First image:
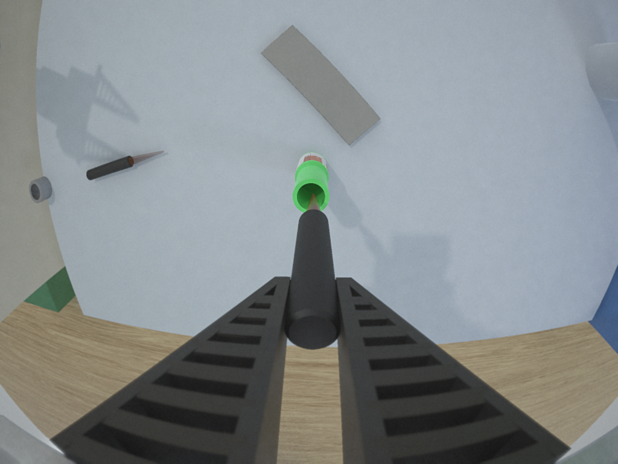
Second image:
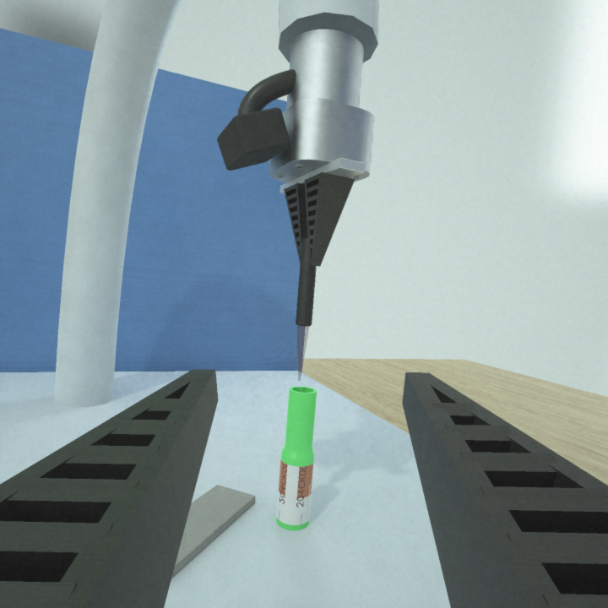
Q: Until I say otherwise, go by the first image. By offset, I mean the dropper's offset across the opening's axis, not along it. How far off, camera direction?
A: 2.9 mm too close to the camera.

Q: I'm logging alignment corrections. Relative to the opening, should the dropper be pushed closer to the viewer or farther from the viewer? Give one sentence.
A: It should be pushed farther from the viewer.

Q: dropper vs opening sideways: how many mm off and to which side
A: 1.4 mm, right

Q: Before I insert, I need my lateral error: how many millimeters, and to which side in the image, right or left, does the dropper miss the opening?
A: 1.4 mm, right
